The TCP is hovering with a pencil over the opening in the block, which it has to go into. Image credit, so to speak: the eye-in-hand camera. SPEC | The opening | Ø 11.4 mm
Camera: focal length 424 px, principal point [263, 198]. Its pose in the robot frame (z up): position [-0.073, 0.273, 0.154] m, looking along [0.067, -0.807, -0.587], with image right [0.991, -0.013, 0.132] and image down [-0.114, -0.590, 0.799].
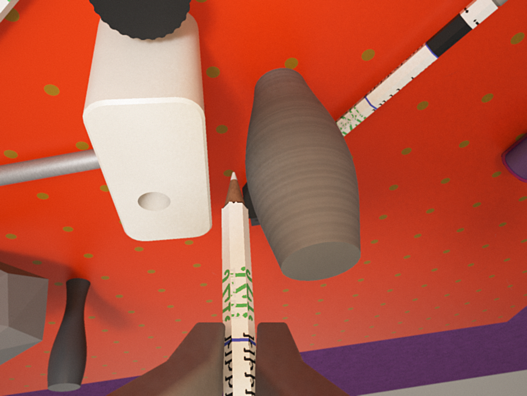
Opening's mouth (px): [154, 201]
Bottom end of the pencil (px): [233, 173]
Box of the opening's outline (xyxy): [137, 191, 170, 210]
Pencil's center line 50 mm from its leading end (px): [238, 315]
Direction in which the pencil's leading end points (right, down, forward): [-0.07, -0.78, 0.63]
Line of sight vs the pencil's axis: 48 deg
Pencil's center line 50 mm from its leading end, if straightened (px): [250, 317]
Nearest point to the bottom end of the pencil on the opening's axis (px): [154, 204]
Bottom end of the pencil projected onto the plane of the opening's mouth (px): [233, 169]
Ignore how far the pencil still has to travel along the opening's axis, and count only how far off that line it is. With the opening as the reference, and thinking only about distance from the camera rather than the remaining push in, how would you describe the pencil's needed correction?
Further from the camera
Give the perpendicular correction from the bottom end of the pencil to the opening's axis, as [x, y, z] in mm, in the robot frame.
[-29.1, -12.6, 0.0]
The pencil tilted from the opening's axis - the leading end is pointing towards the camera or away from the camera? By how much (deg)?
Away, 2 deg
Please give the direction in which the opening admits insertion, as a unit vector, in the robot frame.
[0.00, 0.00, -1.00]
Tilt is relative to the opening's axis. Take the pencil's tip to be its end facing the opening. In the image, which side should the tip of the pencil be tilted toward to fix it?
Left
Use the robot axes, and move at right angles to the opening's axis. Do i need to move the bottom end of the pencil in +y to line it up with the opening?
No
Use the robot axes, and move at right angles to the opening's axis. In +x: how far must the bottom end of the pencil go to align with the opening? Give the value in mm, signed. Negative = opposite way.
-29.1
